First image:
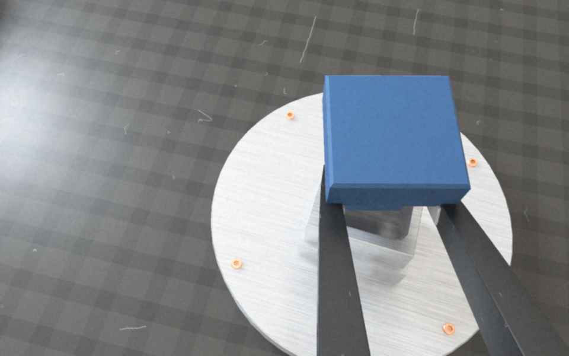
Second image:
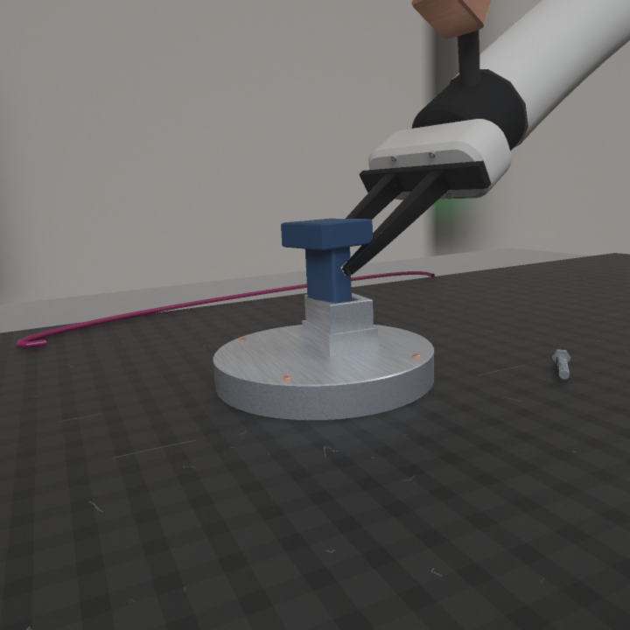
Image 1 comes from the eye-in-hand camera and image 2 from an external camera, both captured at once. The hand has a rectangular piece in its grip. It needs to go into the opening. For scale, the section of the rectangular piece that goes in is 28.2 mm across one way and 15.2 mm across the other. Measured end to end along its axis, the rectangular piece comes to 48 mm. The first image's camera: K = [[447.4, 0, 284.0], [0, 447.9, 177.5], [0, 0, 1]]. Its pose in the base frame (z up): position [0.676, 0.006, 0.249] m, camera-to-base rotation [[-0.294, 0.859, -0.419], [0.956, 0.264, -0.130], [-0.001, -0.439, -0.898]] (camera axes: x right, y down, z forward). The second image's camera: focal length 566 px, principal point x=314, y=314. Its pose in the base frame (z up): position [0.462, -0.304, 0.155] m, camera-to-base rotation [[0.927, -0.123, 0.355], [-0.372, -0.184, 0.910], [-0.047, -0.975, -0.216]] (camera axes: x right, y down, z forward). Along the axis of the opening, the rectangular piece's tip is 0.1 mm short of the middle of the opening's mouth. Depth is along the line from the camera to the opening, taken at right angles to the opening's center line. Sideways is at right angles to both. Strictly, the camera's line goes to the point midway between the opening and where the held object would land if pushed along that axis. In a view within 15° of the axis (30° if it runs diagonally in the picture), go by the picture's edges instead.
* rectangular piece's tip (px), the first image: x=367, y=192
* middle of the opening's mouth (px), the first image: x=367, y=207
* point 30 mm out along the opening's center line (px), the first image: x=382, y=172
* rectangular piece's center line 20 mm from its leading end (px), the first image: x=376, y=169
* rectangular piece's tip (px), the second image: x=329, y=298
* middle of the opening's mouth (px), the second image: x=337, y=297
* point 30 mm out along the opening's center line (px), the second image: x=335, y=249
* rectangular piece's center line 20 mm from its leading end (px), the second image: x=327, y=266
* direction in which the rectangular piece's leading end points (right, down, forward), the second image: [0.05, 0.98, 0.22]
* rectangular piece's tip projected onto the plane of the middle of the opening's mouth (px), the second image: x=329, y=298
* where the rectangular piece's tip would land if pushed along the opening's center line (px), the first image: x=367, y=192
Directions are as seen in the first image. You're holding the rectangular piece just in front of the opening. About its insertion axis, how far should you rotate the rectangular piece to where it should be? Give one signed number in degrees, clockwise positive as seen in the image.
+17°
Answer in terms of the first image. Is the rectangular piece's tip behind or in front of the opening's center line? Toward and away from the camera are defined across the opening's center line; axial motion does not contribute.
behind
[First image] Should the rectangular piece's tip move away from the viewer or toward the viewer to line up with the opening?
toward
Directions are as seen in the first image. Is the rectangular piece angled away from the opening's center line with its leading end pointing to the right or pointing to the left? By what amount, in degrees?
0 degrees
